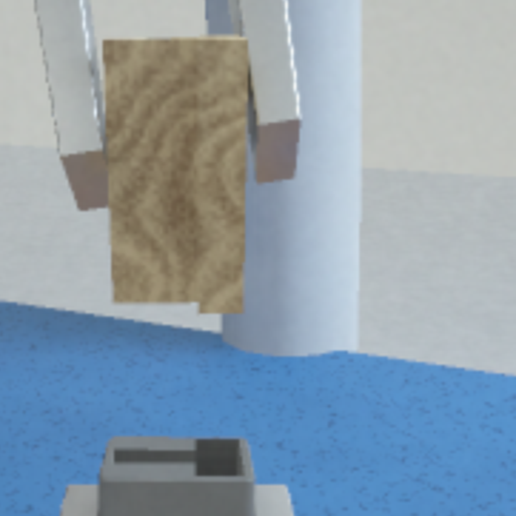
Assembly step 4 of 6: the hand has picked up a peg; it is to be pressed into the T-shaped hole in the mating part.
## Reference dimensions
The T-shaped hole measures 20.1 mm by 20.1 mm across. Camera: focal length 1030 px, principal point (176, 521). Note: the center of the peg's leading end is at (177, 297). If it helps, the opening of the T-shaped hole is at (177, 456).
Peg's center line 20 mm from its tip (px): (175, 159)
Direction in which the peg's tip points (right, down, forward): [0.01, 0.90, 0.44]
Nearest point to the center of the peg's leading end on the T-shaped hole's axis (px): (177, 302)
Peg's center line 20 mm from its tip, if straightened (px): (177, 158)
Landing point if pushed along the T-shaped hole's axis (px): (176, 447)
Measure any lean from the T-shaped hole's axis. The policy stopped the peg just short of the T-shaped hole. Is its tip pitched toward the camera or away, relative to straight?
Its tip is pitched away from the camera.
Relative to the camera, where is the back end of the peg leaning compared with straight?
Toward the camera
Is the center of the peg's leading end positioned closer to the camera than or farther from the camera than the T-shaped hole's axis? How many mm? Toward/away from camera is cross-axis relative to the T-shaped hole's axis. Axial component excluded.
5 mm farther
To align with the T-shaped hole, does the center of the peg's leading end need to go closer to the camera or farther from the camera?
Closer
